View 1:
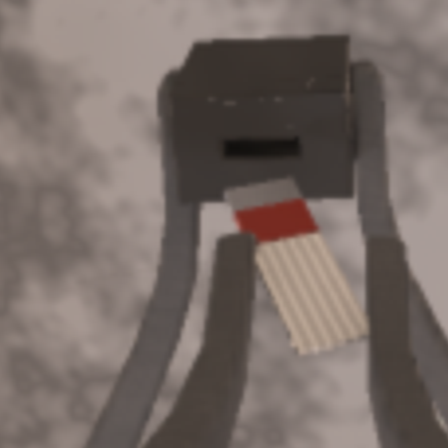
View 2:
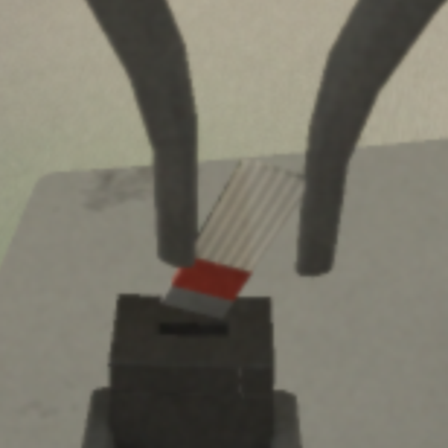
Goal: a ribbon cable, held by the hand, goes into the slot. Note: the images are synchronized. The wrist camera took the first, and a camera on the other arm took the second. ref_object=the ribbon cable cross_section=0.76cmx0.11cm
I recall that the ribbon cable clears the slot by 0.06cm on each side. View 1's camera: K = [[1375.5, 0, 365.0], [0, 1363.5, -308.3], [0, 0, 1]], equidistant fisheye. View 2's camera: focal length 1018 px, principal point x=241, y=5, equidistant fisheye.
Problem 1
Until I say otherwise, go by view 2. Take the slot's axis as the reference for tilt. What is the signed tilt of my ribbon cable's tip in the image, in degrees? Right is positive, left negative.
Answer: -18.6°
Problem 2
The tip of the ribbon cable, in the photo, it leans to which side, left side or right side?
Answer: left
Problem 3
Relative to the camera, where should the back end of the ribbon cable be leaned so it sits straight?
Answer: Away from the camera
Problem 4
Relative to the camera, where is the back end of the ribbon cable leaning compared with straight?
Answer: Toward the camera
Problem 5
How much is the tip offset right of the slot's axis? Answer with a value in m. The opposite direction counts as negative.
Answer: 0.000
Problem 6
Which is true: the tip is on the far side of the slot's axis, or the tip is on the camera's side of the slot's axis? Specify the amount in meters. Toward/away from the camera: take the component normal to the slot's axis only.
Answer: 0.003 m to the camera's side
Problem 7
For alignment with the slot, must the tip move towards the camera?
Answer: No
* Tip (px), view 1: x=258, y=187
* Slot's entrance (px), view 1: x=260, y=149
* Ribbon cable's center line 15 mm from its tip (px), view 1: x=299, y=270
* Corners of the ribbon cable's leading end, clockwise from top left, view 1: x=223, y=190, x=291, y=177, x=291, y=185, x=224, y=198
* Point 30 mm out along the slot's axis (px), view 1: x=234, y=258
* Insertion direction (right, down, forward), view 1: [0.00, -0.02, 1.00]
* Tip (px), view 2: x=192, y=307
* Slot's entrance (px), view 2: x=193, y=327
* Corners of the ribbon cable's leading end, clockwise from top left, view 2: x=162, y=295, x=222, y=310, x=222, y=318, x=161, y=303
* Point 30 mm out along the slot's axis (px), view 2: x=193, y=118
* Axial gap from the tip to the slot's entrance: 0.006 m
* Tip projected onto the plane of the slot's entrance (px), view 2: x=192, y=341
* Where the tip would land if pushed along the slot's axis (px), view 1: x=262, y=170
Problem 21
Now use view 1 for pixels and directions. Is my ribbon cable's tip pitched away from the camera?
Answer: No.
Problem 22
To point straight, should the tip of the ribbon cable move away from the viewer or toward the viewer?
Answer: away
